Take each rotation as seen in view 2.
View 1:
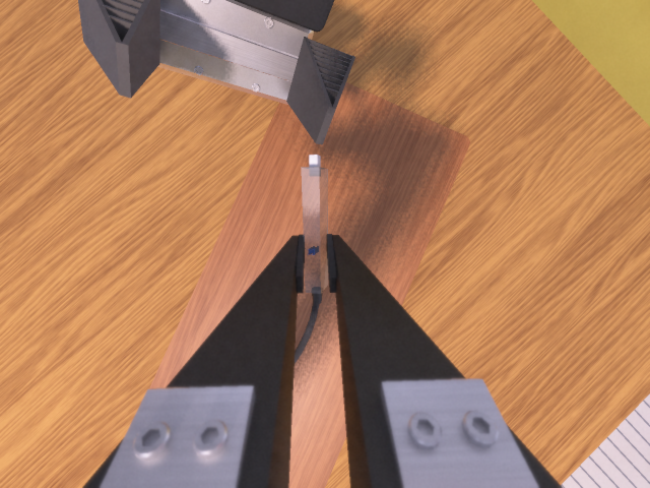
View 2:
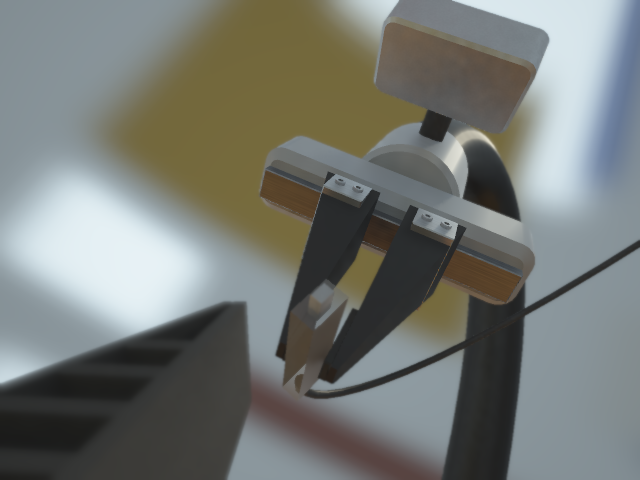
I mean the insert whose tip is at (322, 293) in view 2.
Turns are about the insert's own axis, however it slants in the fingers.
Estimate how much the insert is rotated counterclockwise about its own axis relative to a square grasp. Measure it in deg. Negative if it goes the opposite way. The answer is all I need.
-17

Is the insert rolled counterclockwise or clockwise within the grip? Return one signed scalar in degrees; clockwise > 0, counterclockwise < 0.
+17
